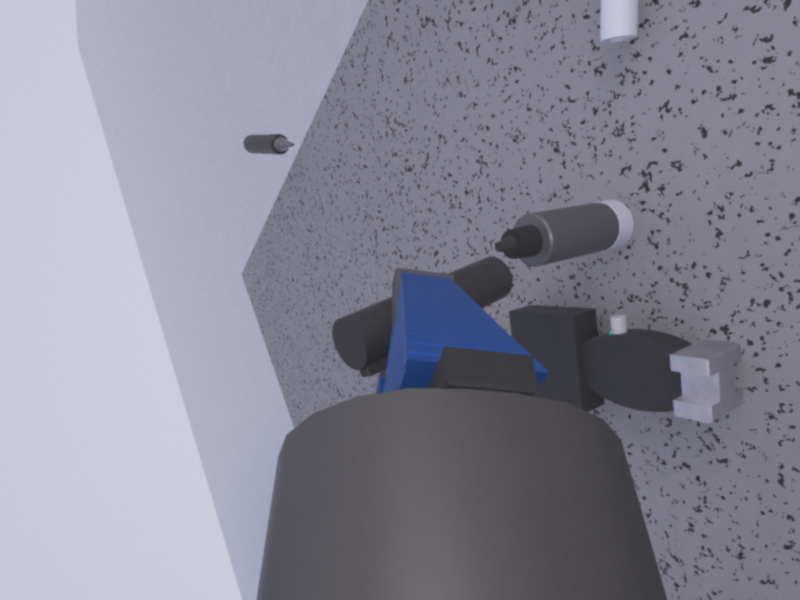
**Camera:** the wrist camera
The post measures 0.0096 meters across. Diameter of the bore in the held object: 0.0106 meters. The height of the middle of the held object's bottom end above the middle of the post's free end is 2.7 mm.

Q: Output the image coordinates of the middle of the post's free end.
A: (498, 247)
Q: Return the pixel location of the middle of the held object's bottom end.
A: (495, 277)
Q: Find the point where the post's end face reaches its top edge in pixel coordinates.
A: (497, 242)
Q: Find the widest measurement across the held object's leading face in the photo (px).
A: 44 px
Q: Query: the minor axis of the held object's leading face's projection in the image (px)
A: 33 px
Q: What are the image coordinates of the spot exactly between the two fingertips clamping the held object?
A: (415, 304)
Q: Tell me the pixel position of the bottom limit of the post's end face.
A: (499, 252)
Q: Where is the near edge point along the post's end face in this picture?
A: (501, 246)
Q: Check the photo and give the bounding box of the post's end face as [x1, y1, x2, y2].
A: [494, 242, 502, 252]
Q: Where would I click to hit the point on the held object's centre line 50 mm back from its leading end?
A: (358, 340)
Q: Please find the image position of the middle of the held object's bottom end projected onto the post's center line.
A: (491, 248)
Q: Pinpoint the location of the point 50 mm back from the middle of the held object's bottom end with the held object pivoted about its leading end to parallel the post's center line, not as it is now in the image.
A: (340, 314)
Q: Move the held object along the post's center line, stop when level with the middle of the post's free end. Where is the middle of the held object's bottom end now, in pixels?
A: (502, 275)
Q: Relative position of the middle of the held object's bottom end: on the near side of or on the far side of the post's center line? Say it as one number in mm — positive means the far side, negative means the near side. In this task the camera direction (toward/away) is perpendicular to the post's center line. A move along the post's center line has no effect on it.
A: 0.9
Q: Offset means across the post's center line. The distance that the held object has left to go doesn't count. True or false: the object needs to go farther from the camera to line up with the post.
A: False
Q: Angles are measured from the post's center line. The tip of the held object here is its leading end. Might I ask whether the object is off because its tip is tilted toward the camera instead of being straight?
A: No
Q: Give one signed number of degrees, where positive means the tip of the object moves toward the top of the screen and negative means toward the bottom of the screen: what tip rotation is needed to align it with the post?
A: -7
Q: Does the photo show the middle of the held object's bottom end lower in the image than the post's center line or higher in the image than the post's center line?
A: Lower
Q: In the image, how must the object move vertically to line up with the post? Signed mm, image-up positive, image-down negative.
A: +8.2 mm
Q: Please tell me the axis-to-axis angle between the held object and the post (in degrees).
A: 9°
